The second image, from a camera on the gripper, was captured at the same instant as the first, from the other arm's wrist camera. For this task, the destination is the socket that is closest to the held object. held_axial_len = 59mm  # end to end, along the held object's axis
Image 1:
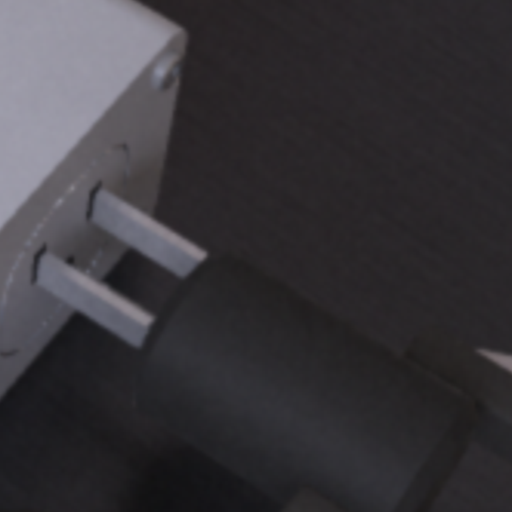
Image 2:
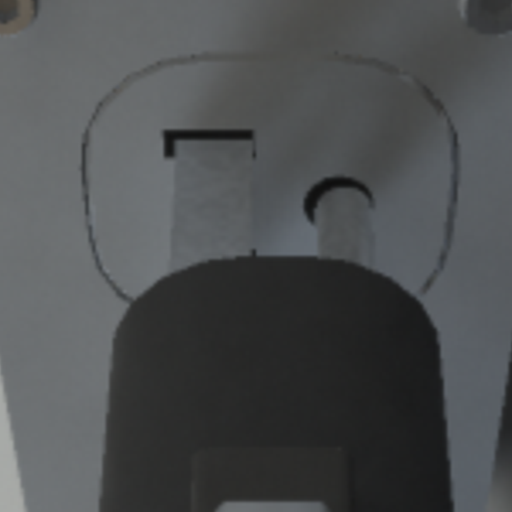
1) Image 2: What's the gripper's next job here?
It's lined up and straight, so slide it straight in.
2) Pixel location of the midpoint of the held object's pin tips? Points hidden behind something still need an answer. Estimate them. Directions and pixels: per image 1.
(64, 254)
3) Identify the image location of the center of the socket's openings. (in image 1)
(64, 252)
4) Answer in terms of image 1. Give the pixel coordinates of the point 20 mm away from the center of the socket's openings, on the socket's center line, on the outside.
(185, 329)
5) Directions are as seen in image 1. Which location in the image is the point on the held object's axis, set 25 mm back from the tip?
(216, 351)
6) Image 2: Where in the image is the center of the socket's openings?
(270, 205)
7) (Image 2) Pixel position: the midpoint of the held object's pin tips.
(275, 206)
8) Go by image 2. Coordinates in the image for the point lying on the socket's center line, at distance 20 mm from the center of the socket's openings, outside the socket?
(270, 368)
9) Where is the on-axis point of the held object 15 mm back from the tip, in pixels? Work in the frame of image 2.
(276, 325)
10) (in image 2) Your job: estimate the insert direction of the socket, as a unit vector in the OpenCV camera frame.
[0.00, -0.81, 0.58]
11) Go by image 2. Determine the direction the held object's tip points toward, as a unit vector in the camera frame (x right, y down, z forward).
[0.00, -0.81, 0.58]
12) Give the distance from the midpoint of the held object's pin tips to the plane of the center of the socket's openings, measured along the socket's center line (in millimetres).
0.1
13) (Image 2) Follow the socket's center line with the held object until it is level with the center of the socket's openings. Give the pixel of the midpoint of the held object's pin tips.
(275, 204)
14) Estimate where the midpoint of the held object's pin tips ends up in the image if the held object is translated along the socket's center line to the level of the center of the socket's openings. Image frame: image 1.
(63, 253)
